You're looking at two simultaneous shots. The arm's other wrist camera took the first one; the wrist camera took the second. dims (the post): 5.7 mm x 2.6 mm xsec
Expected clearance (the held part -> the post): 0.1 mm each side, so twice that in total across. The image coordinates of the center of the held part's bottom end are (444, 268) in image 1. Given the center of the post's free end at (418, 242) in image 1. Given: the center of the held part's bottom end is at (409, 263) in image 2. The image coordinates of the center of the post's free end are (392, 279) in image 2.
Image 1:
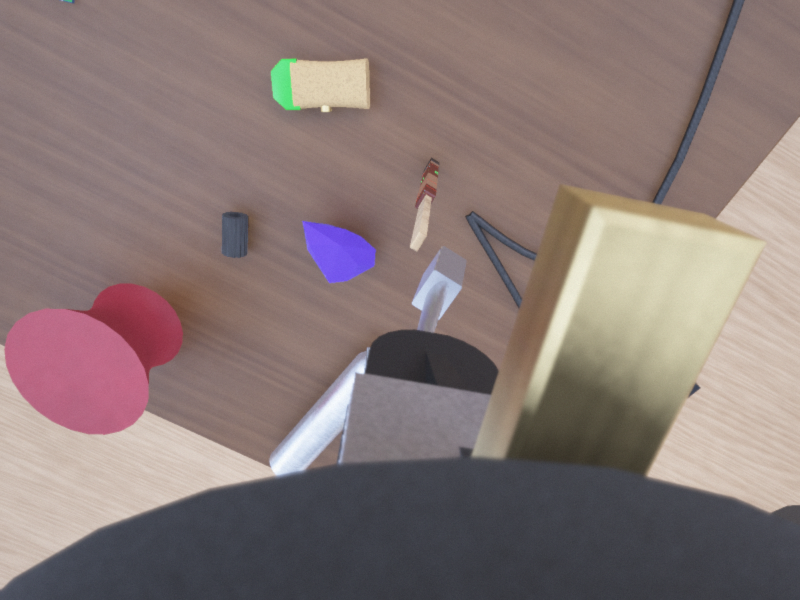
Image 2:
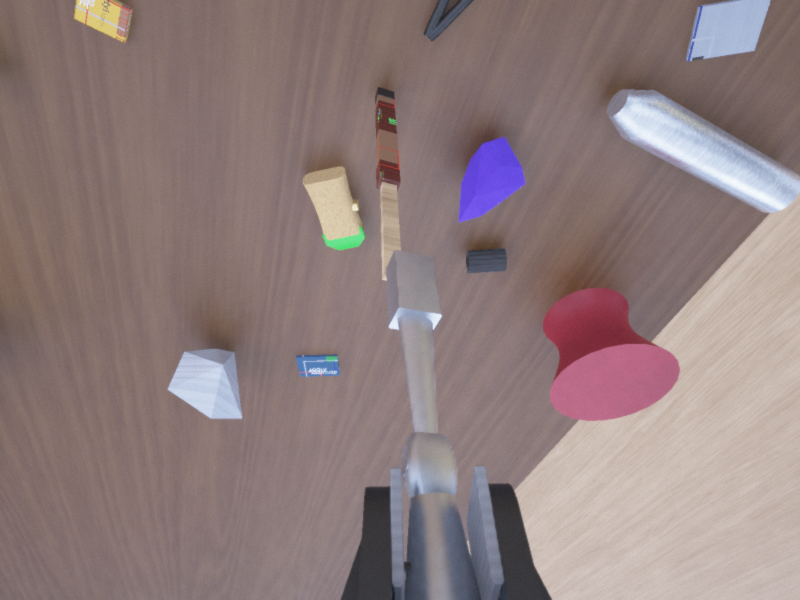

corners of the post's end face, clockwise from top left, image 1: (419, 232), (426, 236), (417, 252), (409, 247)
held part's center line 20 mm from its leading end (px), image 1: (436, 293)
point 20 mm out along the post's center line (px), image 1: (414, 264)
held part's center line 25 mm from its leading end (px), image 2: (416, 333)
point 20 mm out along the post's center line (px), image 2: (394, 327)
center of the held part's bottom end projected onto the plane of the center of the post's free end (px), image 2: (408, 254)
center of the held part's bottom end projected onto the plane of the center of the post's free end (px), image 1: (444, 263)
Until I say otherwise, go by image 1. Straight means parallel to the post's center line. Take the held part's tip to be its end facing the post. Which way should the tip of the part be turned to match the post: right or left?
Left
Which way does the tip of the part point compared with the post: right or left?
Right
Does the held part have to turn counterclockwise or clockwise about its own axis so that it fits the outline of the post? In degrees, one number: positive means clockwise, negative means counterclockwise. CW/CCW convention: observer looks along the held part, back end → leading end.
-1
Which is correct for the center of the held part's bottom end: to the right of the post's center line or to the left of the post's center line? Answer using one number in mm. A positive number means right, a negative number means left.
9
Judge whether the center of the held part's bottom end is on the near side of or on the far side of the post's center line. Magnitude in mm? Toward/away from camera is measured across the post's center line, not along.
6 mm to the far side
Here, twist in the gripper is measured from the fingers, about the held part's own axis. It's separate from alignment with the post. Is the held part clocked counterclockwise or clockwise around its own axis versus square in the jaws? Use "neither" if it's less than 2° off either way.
clockwise
